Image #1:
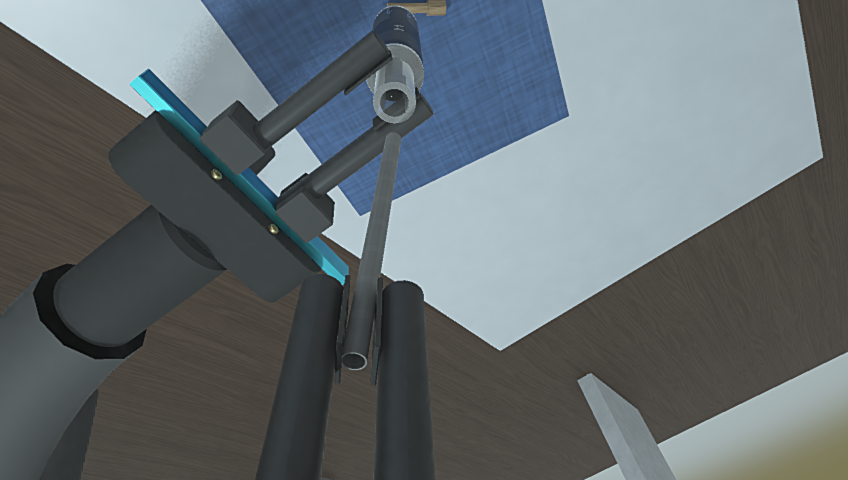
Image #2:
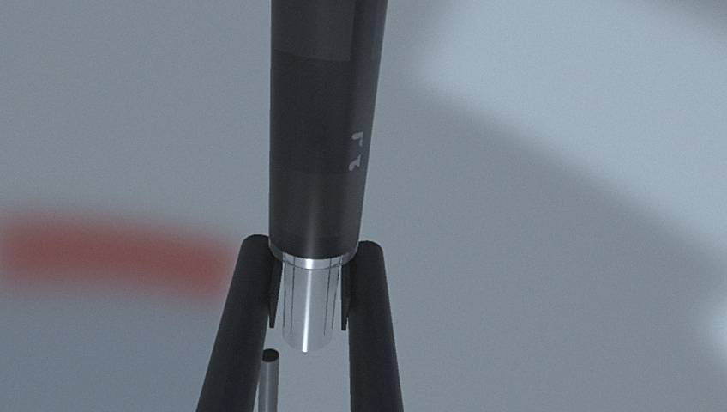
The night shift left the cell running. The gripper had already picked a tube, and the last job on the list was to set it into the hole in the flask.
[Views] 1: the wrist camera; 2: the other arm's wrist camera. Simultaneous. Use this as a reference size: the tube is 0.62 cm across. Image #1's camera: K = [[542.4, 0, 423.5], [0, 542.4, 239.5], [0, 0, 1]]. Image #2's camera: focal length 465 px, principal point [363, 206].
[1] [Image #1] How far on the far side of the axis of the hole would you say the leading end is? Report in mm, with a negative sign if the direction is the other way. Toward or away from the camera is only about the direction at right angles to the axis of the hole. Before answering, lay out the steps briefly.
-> Image #1: leading end at [393, 139], hole at [394, 103]
Image #2: leading end at [269, 355], hole at [307, 332]
Let g be the gap along the axis, d the offset away from image #1's camera, and s the offset to the right in image #1
s ≈ -0.2 mm
In image #1 it looks 13.9 mm out along the axis: 0.33 g + 0.94 d = 13.9
In image #2 it looks 7.2 mm out along the axis: 0.71 g + 0.43 d - 0.55 s = 7.2
Solving: g = 1.3 mm, d = 14.3 mm
Answer: +14.3
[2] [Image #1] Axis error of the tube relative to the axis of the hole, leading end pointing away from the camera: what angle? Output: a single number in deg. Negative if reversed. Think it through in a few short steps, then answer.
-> Leading end at [393, 139]
50 mm back along its center line: [380, 210]
If it were straight, that would be at [392, 202]
The difference has a component of 8.7 px away from the camera
At about 2.73 px/mm, that's 8.7 / 2.73 = 3.2 mm
Its tail end leans asin(3.2 / 50) = 4° that way, so its leading end points towards the camera
Answer: -4
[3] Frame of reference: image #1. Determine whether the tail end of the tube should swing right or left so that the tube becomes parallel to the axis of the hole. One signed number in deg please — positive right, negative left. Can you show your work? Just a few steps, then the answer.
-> Leading end at [393, 139]
50 mm back along its center line: [380, 210]
If it were straight, that would be at [392, 202]
The difference has a component of 11.8 px left
At about 3.16 px/mm, that's 11.8 / 3.16 = 3.7 mm
Its tail end leans asin(3.7 / 50) = 4° that way, so its leading end points right
Answer: +4
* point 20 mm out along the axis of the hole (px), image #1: [394, 122]
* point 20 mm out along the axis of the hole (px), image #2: [304, 375]
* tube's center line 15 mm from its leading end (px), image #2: [268, 392]
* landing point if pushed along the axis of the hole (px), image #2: [269, 352]
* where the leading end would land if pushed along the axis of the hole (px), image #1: [393, 138]
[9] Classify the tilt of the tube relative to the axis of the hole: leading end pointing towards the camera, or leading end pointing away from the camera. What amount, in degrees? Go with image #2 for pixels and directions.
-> away, 6°
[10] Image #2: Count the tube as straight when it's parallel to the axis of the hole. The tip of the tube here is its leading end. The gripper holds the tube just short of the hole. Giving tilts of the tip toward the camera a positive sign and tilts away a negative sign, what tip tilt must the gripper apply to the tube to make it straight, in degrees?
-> +6°
